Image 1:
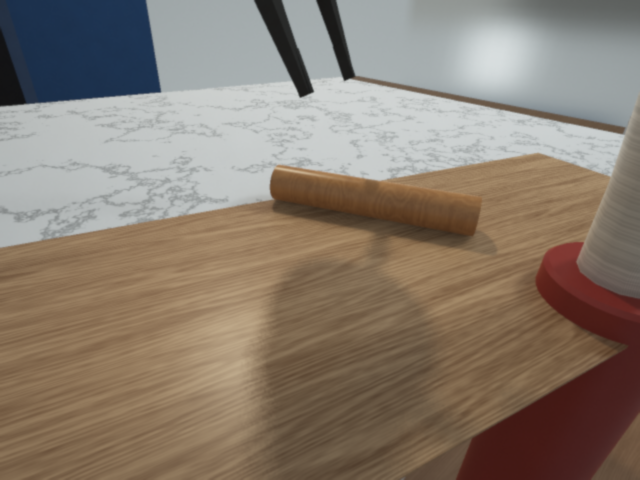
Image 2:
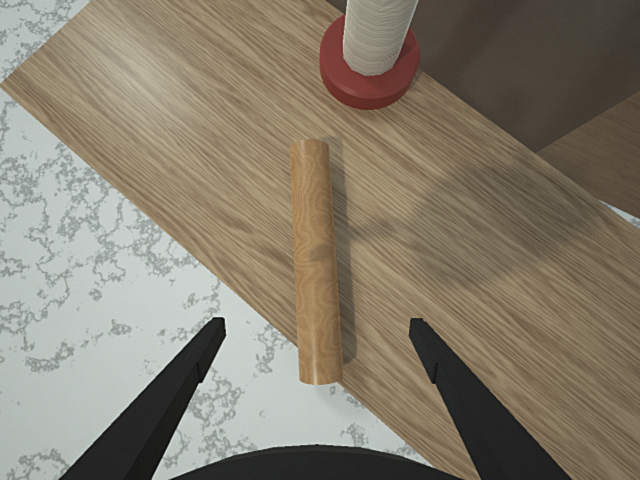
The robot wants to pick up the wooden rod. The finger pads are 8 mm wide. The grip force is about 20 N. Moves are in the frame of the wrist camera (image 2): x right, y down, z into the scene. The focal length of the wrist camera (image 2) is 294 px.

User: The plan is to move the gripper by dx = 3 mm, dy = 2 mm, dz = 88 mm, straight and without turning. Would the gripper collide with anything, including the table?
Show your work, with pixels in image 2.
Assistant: Path of the gripper's tip: [317, 326] to [322, 295]
Height above the table: 108 mm to 21 mm
Nothing is in the way.
Answer: No.

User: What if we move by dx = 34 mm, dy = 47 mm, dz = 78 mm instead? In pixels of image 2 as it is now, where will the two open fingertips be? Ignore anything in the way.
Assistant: [306, 358] and [423, 358]

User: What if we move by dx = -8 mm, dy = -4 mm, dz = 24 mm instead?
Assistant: [225, 306] and [382, 306]
